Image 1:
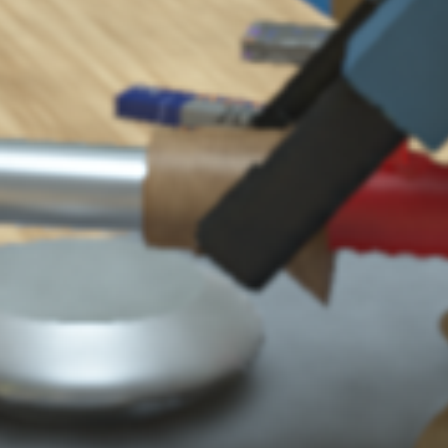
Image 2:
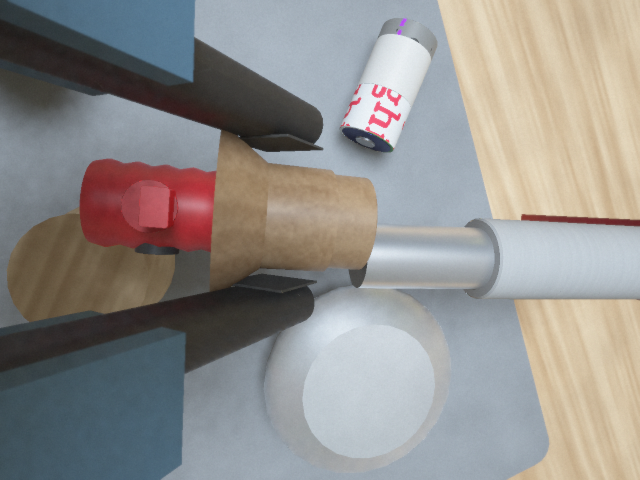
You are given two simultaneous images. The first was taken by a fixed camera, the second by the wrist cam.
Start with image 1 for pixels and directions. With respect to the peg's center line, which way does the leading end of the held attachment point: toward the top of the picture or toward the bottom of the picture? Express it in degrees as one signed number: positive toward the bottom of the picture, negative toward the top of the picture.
-1
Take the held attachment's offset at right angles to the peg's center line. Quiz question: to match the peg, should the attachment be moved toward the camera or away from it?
Away from it
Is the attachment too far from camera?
No
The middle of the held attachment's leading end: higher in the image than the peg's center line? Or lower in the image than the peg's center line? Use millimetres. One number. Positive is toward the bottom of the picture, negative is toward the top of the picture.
-0.7
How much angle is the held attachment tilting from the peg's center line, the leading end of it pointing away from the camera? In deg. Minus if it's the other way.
+2
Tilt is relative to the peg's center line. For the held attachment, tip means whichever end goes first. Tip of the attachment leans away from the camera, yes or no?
Yes
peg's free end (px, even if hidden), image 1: (153, 191)
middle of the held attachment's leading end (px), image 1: (151, 188)
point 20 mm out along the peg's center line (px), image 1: (245, 197)
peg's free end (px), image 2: (357, 255)
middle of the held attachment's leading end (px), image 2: (361, 224)
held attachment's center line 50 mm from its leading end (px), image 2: (174, 208)
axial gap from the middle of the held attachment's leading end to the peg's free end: 0.6 mm
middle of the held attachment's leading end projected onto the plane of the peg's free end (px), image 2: (363, 224)
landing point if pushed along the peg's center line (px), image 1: (148, 188)
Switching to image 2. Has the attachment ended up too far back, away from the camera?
No
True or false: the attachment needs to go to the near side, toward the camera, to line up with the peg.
False
